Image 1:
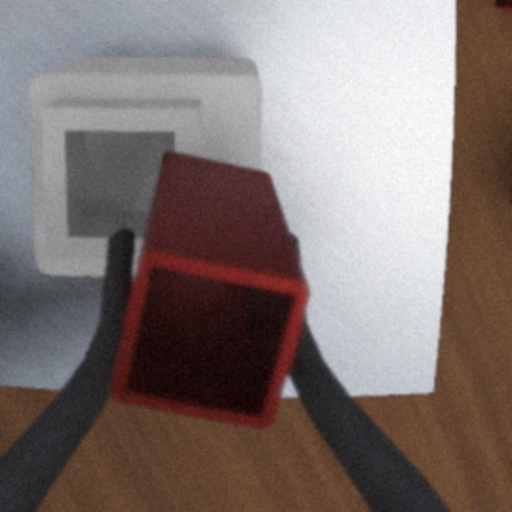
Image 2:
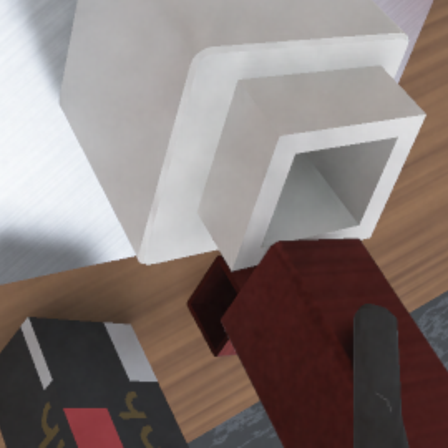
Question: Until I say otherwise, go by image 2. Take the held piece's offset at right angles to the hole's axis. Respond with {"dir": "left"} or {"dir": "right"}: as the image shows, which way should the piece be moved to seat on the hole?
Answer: {"dir": "right"}
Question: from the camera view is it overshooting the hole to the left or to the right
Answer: to the left
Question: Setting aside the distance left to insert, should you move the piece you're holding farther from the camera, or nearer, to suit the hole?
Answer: Nearer
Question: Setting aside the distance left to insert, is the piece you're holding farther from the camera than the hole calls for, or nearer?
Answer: Farther
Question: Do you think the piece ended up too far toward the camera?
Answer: No
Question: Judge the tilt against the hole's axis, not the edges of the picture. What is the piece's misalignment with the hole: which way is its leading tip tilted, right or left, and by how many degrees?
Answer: Right, 3 degrees
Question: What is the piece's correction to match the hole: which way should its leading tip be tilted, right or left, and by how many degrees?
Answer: Left, 3 degrees
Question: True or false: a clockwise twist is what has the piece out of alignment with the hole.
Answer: True
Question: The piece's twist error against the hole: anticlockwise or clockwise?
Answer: The twist error is clockwise.
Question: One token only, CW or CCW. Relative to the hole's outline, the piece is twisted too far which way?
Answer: CW
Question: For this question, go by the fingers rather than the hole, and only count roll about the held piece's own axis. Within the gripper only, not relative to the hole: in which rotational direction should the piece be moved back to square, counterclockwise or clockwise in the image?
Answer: Counterclockwise
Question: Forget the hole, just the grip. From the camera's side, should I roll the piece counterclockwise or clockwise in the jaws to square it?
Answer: counterclockwise
